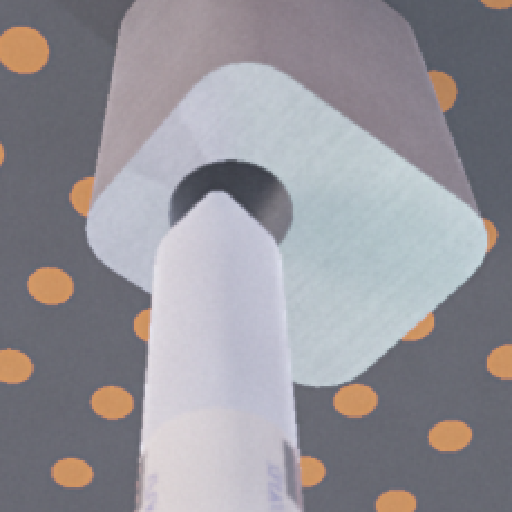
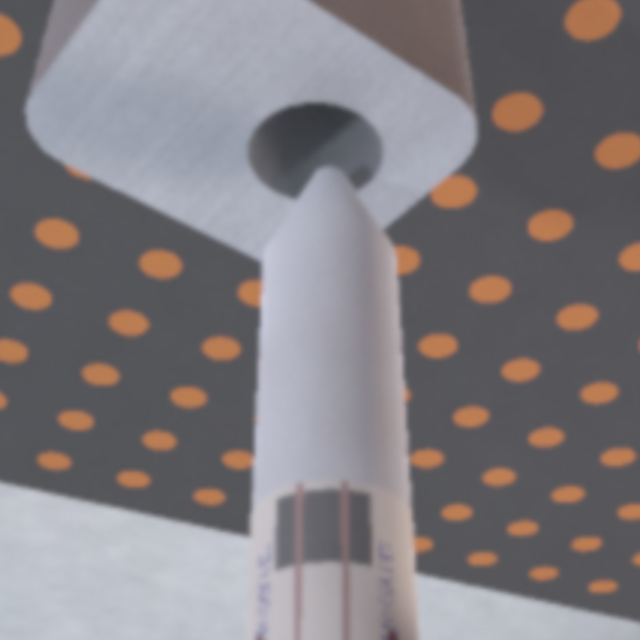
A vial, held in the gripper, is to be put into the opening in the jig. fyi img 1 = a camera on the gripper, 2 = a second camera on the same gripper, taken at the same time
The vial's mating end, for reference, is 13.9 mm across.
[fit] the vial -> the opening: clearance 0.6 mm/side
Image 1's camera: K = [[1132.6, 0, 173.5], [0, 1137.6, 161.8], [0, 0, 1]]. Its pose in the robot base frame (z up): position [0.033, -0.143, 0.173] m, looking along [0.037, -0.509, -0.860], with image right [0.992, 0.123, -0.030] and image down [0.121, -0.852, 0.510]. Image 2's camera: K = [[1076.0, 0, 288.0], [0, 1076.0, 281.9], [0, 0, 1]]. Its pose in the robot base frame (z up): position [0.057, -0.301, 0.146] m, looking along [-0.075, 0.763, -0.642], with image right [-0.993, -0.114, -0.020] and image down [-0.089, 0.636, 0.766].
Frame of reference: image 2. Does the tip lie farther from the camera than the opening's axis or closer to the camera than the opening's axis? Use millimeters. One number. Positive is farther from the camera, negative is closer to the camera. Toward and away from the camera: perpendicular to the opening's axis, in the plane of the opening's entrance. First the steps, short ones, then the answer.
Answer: Image 2: tip at (329, 177), opening at (315, 154)
Image 1: tip at (217, 203), opening at (230, 213)
Let g be the gap along the axis, d the offset away from image 2's camera, and s the offset to the right in image 2
s ≈ 1.6 mm
In image 2 it looks 2.6 mm out along the axis: 0.68 g + 0.73 d - 0.01 s = 2.6
In image 1 it looks -1.2 mm out along the axis: 0.55 g - 0.84 d - 0.02 s = -1.2
Solving: g = 1.4 mm, d = 2.3 mm
Answer: 2.3
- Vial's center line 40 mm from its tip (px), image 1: (219, 447)
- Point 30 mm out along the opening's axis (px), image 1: (234, 380)
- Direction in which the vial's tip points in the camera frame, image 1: [0.03, -0.51, 0.86]
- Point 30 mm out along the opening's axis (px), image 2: (314, 374)
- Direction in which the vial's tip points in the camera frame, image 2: [0.02, -0.77, 0.64]
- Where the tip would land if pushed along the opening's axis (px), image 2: (329, 169)
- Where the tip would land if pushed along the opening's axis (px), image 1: (217, 197)
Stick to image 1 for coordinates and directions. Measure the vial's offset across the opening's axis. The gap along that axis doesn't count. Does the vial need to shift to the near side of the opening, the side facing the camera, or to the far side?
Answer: far
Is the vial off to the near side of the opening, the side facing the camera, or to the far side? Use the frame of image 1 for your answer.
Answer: near
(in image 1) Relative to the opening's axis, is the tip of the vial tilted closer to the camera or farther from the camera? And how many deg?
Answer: 0 degrees
